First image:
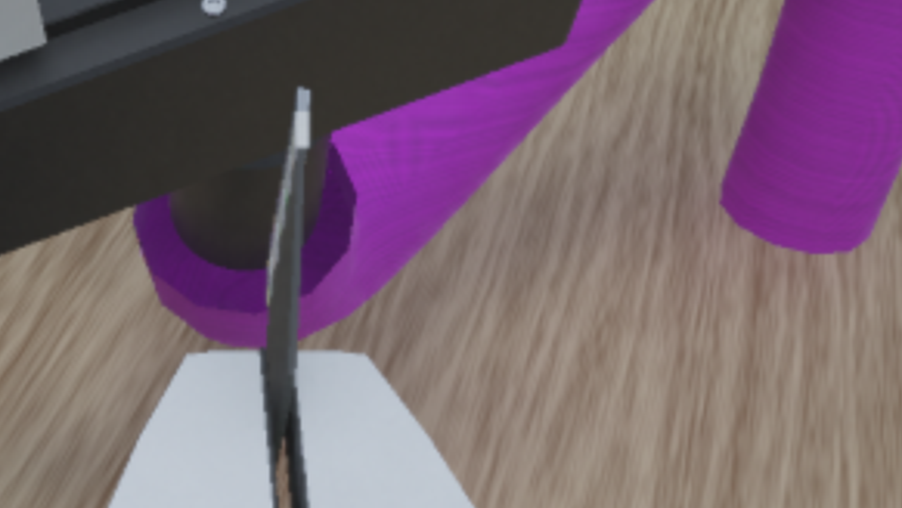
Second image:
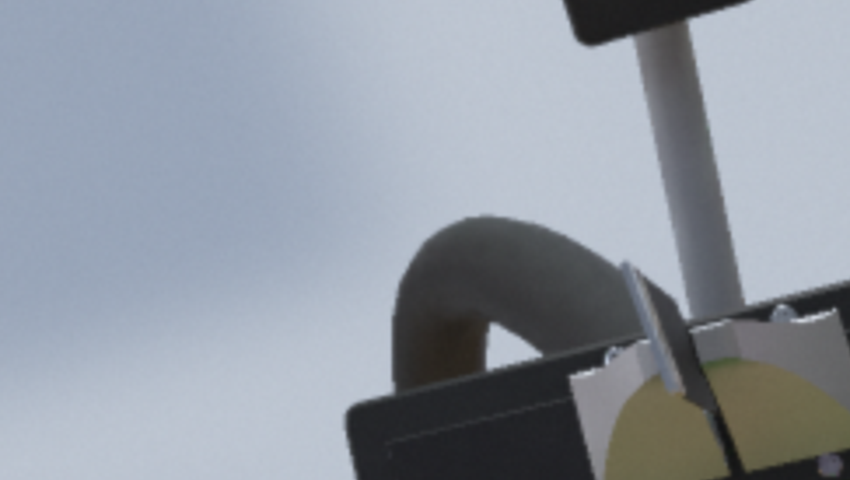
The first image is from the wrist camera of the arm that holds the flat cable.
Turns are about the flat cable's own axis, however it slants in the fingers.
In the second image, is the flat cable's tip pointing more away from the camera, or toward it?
toward
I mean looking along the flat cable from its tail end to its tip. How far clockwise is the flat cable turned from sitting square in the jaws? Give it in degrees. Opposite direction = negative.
5
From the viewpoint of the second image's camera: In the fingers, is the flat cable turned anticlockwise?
yes
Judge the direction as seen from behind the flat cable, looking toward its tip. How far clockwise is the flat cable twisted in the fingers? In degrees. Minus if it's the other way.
5
